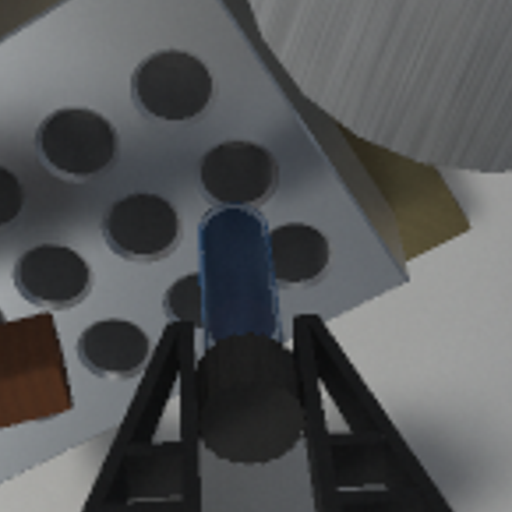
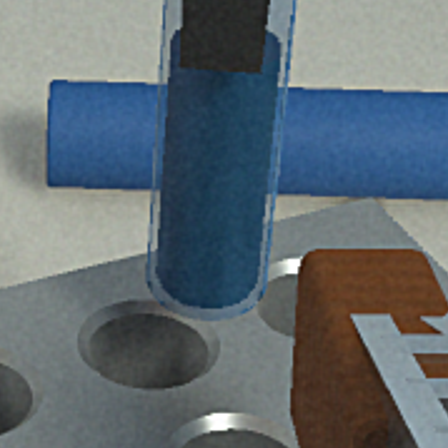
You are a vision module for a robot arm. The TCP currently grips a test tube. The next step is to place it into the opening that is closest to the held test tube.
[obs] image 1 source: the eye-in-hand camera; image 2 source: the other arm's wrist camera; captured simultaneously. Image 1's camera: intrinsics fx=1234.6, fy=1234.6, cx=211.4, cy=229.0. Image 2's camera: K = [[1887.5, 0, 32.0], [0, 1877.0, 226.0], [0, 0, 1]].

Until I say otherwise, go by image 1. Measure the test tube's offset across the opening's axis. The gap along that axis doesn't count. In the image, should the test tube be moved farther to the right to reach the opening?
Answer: Yes
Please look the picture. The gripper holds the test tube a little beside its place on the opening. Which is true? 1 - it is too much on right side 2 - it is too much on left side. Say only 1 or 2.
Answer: 2
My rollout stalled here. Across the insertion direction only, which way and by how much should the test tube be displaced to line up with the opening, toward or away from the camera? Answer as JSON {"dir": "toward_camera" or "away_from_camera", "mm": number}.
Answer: {"dir": "toward_camera", "mm": 5.0}
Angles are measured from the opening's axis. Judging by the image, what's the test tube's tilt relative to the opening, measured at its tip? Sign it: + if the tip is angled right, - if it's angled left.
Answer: -2.4°
